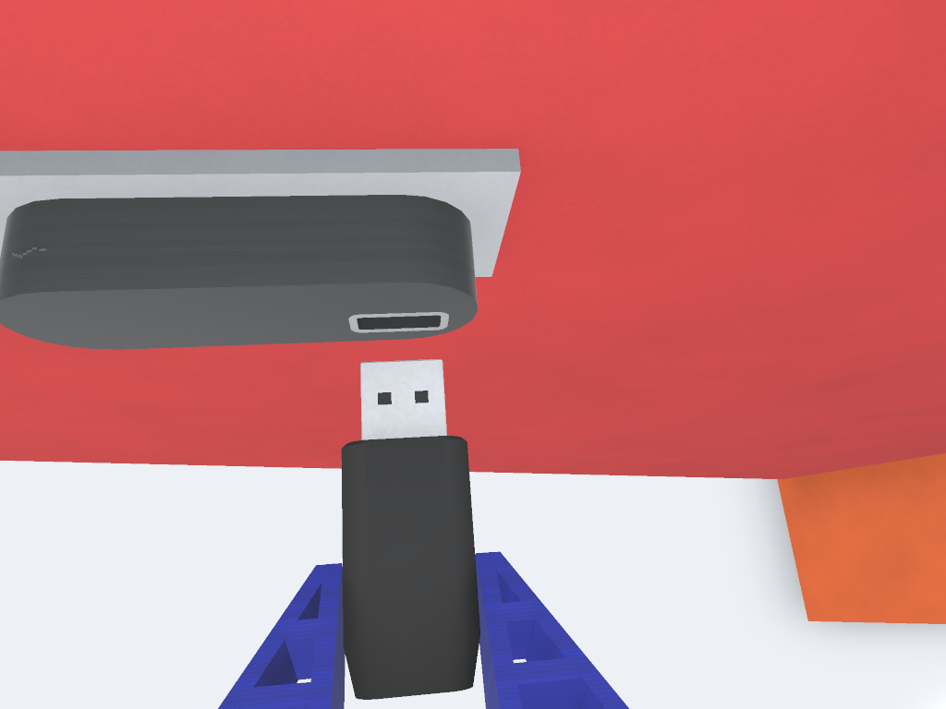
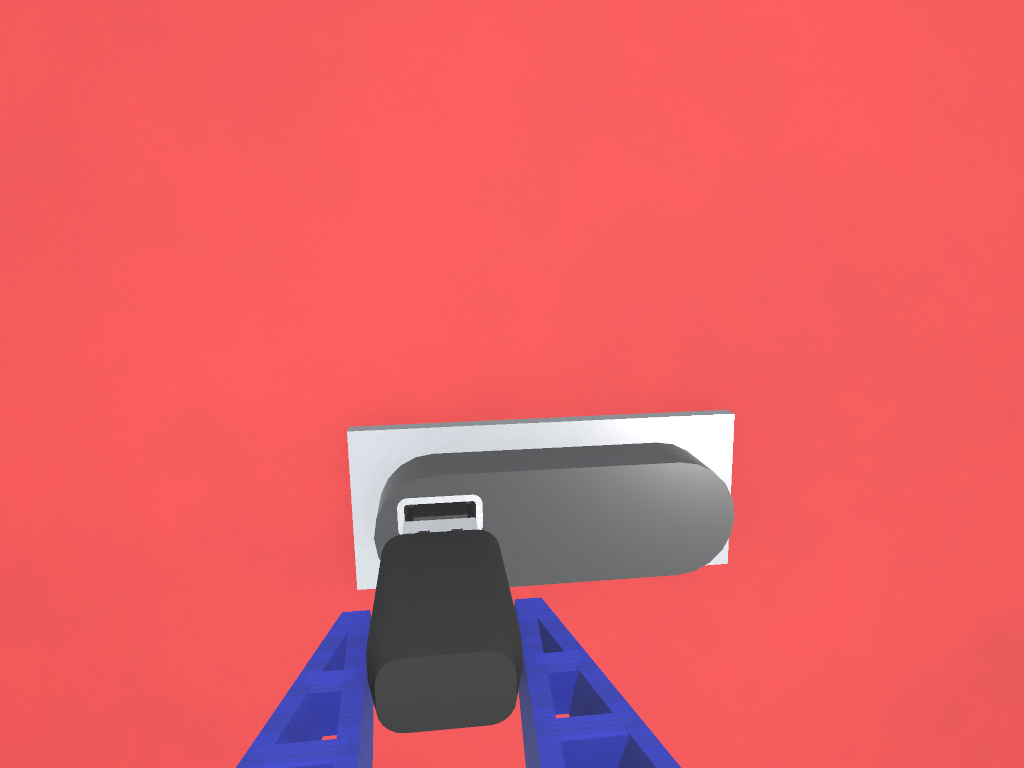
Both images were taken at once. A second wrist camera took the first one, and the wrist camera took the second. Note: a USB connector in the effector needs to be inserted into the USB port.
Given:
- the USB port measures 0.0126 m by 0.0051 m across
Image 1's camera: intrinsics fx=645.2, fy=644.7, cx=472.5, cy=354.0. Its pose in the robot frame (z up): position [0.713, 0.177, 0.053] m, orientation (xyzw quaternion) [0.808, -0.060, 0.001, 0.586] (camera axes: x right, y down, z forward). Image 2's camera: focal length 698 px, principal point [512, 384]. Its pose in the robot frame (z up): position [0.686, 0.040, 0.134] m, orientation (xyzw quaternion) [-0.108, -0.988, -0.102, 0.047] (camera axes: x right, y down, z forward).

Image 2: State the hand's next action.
It's lined up and straight, so slide it straight in.
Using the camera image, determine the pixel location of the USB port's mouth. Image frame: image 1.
[399, 322]
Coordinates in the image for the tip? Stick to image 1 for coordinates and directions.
[401, 364]
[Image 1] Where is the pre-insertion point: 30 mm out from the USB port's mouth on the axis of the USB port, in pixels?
[407, 524]
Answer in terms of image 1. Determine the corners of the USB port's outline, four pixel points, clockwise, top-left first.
[356, 317], [441, 314], [439, 327], [358, 329]
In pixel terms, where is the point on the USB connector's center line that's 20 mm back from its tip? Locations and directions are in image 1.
[407, 500]
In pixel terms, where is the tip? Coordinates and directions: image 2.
[440, 531]
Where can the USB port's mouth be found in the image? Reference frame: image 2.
[440, 516]
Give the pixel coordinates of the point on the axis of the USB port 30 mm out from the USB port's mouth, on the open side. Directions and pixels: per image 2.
[444, 600]
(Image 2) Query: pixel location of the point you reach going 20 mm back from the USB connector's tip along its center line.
[442, 587]
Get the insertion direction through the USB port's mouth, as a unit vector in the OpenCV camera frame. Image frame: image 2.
[-0.12, -0.19, 0.97]
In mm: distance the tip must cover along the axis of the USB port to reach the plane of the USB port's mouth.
7 mm
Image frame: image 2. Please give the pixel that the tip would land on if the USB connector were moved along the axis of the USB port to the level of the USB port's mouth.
[439, 516]
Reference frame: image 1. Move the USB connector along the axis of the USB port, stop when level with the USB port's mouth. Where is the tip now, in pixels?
[400, 322]
